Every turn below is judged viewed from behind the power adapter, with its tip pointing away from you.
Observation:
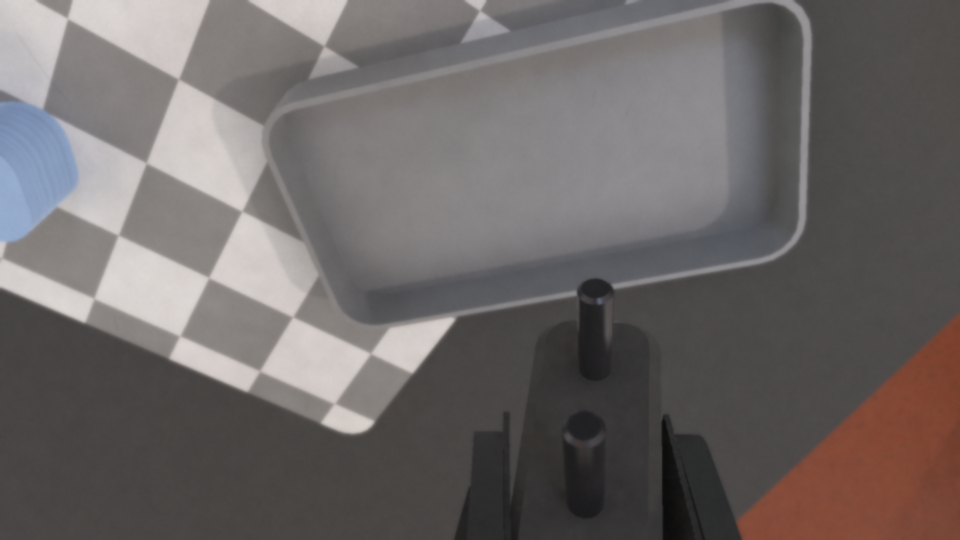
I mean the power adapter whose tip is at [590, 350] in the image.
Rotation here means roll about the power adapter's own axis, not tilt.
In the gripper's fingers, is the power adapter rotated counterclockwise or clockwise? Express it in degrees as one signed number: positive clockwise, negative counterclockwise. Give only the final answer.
-9

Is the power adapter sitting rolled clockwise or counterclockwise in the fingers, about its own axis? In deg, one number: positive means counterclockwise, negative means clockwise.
9
